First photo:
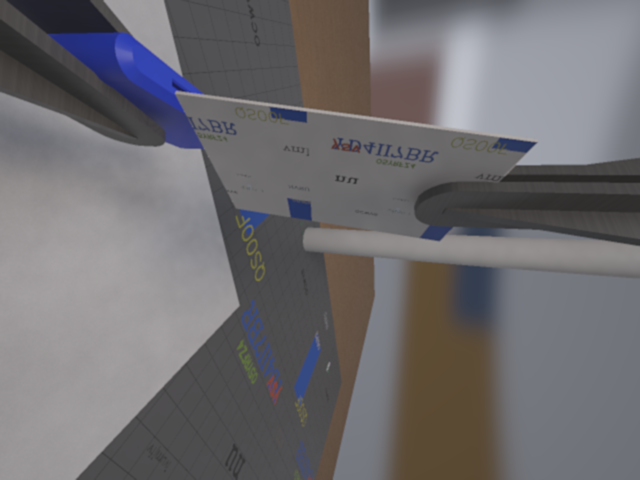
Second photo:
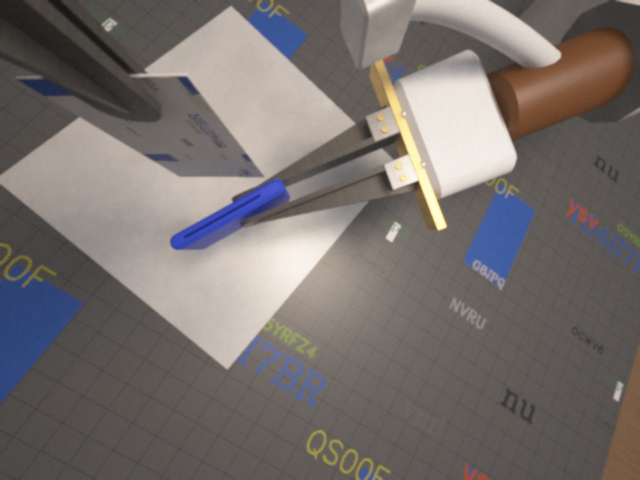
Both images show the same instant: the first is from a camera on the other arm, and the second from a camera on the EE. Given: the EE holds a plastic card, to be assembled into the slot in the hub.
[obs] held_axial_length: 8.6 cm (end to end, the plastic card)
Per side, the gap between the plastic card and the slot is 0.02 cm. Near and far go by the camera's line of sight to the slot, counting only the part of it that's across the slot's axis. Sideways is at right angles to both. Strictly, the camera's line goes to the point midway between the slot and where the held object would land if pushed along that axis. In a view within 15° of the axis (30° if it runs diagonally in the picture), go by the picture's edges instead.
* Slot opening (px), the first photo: (219, 117)
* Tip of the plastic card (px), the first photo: (213, 165)
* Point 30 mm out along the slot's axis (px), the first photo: (297, 118)
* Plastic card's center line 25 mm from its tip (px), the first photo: (285, 176)
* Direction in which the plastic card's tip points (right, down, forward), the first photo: [-0.98, -0.16, 0.07]
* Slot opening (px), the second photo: (221, 216)
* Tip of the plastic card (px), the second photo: (222, 176)
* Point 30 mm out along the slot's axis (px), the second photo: (200, 209)
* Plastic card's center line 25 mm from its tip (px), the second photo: (201, 159)
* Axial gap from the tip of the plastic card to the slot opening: 4.8 mm
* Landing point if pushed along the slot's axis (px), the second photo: (224, 178)
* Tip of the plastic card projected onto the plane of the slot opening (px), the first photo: (200, 164)

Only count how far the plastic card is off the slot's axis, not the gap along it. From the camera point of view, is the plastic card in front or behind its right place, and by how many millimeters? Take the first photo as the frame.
In front, 17.7 mm

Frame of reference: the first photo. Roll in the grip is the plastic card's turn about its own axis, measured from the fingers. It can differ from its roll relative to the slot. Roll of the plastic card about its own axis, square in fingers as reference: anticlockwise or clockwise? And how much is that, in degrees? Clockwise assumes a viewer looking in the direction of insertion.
Anticlockwise, 0.3 deg

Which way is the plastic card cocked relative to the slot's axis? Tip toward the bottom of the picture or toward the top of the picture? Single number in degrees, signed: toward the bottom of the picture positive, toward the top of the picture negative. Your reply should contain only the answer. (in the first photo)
-6.3

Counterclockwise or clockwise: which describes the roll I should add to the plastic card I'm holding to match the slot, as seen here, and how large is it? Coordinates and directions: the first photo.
Counterclockwise, 30.9°.

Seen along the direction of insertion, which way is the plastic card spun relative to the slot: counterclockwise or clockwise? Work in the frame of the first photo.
It's spun clockwise.
